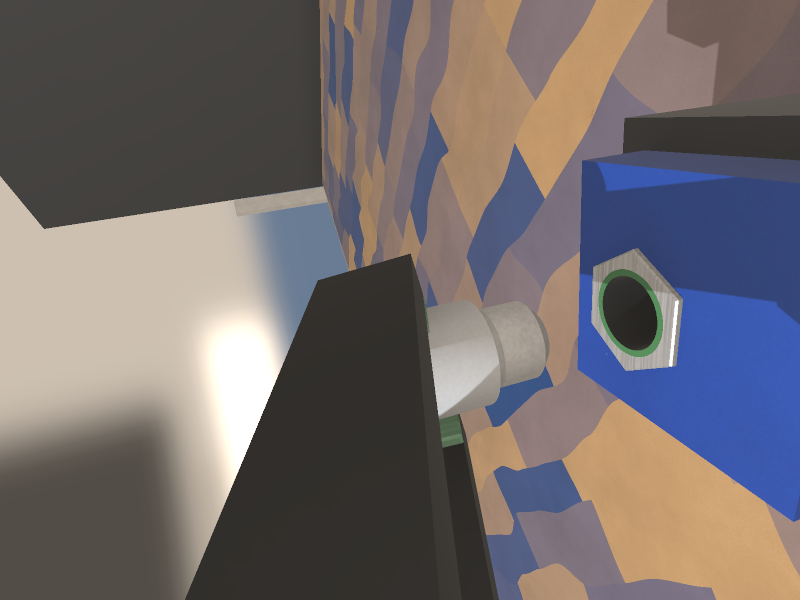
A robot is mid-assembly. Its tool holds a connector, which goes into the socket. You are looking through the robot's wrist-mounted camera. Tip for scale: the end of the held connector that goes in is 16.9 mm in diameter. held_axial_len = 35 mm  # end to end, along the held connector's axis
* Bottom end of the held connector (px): (533, 336)
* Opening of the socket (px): (628, 313)
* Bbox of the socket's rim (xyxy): [602, 275, 657, 350]
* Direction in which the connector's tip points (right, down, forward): [0.95, -0.21, 0.25]
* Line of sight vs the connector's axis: 62 degrees
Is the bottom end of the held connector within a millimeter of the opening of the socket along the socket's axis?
No
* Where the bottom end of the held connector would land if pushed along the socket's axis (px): (627, 312)
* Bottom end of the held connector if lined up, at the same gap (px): (534, 337)
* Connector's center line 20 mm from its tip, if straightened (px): (448, 358)
